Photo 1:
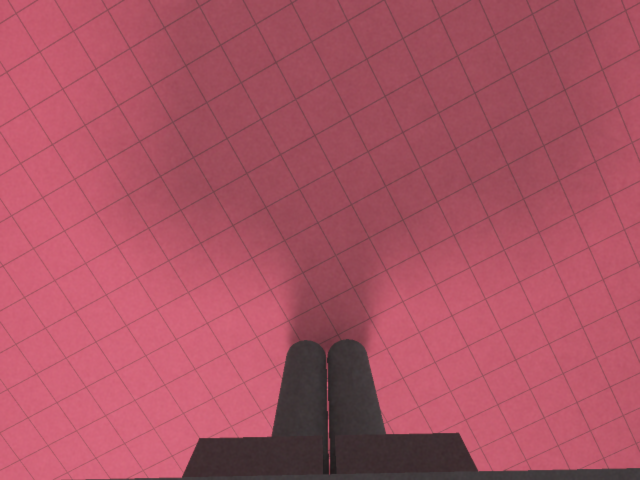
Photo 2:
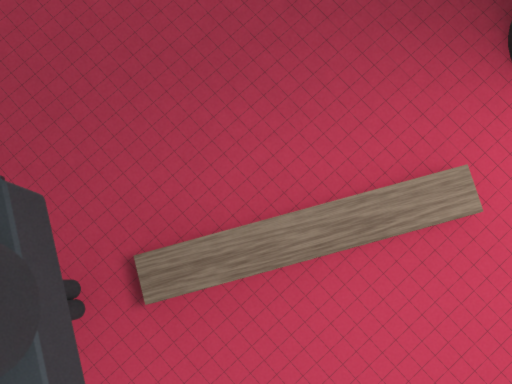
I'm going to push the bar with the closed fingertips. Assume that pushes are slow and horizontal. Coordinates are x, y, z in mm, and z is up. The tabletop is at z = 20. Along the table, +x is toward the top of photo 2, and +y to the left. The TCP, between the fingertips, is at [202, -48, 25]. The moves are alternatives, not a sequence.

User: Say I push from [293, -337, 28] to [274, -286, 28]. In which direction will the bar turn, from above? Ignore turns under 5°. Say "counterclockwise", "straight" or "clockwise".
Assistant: straight

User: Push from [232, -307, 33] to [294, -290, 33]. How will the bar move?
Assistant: It slides, and turns counterclockwise by about 20° (seen from above).

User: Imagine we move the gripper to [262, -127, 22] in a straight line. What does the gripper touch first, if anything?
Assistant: The bar

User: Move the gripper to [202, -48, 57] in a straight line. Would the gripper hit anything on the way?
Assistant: No.

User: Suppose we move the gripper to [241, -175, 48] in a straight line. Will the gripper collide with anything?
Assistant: Yes.

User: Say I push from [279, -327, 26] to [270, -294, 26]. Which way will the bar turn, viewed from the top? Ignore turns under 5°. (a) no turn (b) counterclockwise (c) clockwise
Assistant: a

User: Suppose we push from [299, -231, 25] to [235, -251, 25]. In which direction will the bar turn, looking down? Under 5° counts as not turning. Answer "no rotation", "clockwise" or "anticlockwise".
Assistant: clockwise

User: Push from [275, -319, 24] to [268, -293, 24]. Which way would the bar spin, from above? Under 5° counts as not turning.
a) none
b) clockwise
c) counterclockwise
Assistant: a

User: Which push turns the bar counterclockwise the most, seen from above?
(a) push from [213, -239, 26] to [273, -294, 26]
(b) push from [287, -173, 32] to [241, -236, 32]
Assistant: (a)

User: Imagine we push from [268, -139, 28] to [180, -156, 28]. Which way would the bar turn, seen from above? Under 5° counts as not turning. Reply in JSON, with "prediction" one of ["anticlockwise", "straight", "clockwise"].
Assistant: {"prediction": "anticlockwise"}

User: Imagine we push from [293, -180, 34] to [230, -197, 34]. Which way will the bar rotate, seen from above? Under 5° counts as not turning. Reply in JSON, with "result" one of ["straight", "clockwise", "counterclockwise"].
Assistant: {"result": "counterclockwise"}

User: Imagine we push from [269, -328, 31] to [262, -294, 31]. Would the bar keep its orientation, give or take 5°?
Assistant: Yes.

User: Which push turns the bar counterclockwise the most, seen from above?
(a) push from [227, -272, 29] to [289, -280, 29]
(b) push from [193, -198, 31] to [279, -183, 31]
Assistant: (a)
